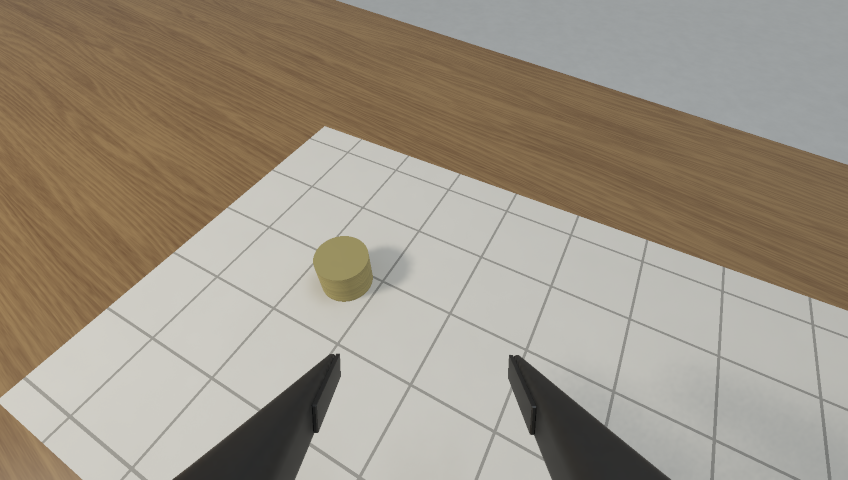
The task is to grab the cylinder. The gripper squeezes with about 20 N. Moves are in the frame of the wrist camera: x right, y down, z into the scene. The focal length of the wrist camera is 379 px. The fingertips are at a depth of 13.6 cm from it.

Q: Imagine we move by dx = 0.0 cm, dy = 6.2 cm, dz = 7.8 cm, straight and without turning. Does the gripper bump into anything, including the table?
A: Yes.

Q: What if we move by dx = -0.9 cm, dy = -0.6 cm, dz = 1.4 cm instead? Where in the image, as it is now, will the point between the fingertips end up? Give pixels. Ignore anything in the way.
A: [401, 338]

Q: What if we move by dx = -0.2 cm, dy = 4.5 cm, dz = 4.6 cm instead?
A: [419, 426]

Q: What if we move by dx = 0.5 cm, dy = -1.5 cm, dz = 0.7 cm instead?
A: [438, 318]

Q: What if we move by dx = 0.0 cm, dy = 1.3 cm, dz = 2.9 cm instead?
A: [424, 374]

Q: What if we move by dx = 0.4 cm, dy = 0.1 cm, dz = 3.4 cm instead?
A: [433, 342]

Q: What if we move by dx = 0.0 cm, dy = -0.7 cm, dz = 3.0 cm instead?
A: [424, 326]
